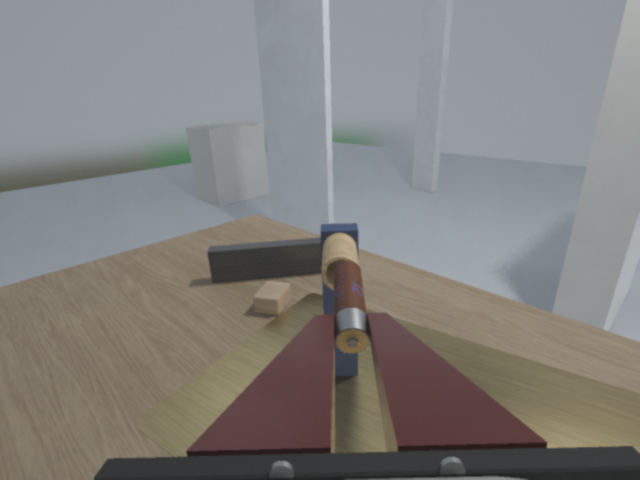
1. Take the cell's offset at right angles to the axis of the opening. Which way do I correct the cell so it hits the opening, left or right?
left

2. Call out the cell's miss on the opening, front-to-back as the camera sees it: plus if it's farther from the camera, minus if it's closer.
-6 mm

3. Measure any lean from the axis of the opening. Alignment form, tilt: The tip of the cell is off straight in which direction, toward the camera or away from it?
The tip is off straight by 8° toward the camera.
